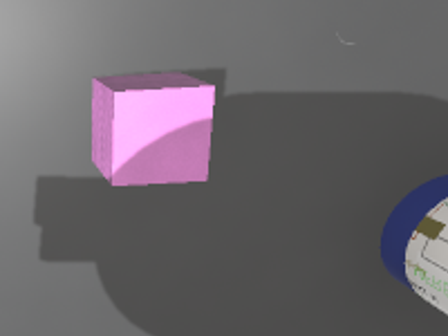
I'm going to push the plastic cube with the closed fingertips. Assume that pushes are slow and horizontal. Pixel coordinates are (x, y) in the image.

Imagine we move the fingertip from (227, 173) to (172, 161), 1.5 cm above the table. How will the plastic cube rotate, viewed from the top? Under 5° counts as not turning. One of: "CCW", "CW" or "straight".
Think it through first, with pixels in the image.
In the image, it goes mostly left.
The center of mass is at (147, 126).
The push's line passes below the center of mass.
Pushing left, below the center of mass, turns it clockwise.
Answer: CW
